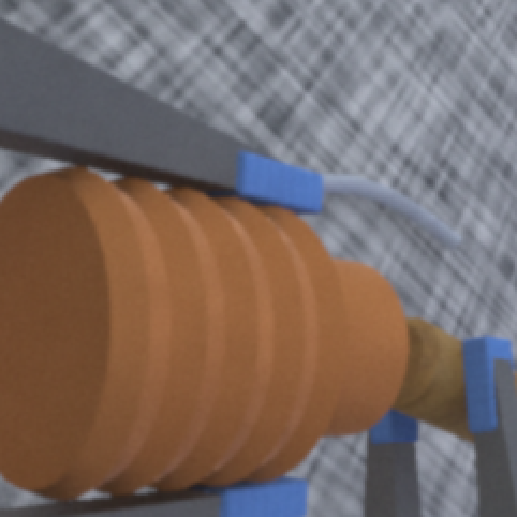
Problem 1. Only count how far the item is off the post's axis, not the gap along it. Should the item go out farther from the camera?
Yes
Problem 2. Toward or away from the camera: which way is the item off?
Toward the camera
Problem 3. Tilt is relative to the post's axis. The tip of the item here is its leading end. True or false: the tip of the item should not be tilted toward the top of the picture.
True
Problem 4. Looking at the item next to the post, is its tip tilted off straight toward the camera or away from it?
Its tip is tilted off away from the camera.
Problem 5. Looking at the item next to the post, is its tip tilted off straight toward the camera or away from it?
Its tip is tilted off away from the camera.
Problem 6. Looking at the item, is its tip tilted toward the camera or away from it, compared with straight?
away
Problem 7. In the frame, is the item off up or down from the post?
down
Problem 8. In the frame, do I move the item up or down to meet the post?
up
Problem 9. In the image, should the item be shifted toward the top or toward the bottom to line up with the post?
Toward the top
